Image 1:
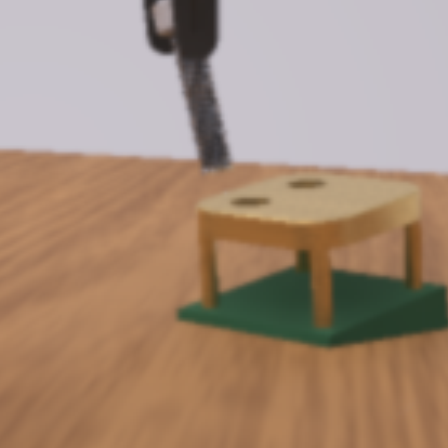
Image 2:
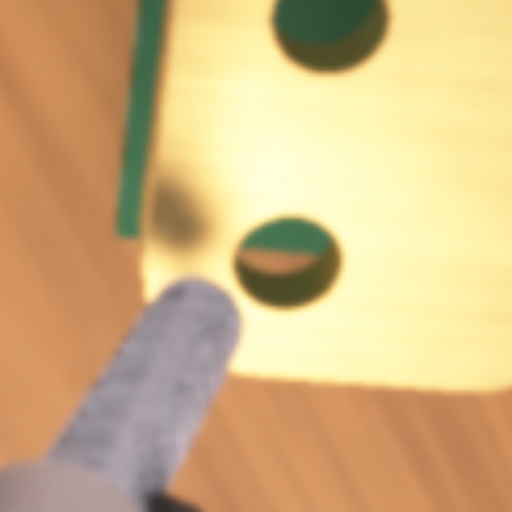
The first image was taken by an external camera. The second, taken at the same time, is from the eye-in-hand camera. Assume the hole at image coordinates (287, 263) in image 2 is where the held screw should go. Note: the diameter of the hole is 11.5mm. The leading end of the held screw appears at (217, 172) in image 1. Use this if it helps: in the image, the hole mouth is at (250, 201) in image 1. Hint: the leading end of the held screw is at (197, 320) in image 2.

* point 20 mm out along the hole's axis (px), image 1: (247, 131)
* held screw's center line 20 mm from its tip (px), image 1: (202, 103)
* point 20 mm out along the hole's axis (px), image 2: (309, 376)
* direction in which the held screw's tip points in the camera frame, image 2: [0.31, -0.39, 0.87]
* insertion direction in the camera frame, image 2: [0.02, -0.52, 0.85]
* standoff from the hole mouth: 0.0082 m
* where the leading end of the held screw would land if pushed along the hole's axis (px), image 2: (194, 276)
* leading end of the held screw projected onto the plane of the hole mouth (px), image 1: (219, 200)
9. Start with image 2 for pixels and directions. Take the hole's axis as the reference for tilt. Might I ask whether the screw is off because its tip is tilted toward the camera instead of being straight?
No
